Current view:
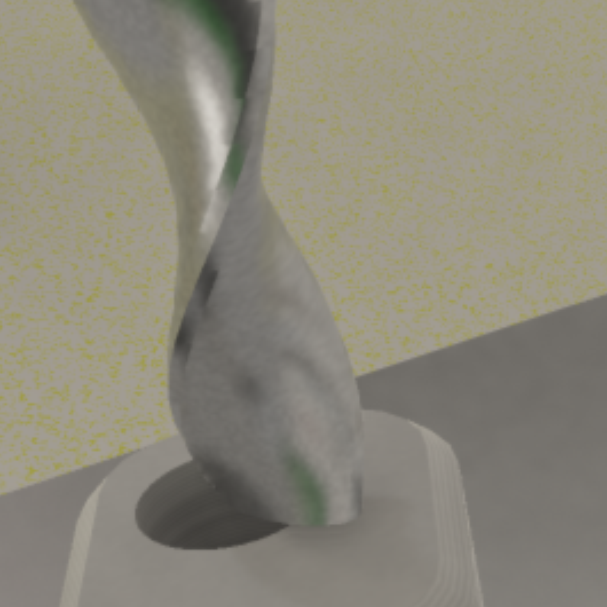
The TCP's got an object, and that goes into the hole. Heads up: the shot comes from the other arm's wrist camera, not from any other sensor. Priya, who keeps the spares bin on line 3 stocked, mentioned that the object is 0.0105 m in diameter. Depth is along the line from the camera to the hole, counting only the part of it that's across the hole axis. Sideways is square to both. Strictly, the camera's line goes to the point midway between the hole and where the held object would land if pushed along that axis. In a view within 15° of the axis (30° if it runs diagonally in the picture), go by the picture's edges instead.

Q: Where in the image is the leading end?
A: (288, 500)
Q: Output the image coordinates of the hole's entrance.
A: (229, 496)
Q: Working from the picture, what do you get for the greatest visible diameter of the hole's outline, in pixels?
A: 191
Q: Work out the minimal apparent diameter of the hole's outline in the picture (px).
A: 96
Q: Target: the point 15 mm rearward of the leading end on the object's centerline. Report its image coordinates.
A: (235, 268)
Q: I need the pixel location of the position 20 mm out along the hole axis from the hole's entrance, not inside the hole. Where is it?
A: (143, 189)
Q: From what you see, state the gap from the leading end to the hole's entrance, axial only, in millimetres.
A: 0
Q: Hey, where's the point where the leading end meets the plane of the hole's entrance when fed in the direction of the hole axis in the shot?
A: (289, 504)
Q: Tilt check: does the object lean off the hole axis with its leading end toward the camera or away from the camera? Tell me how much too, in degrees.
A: 3° toward
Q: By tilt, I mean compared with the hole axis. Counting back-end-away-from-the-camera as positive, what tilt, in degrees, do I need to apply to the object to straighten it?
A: -3 degrees
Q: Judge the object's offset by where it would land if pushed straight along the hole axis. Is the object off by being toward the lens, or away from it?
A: Toward the lens, 2 mm.
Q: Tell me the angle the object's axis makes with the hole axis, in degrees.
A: 4
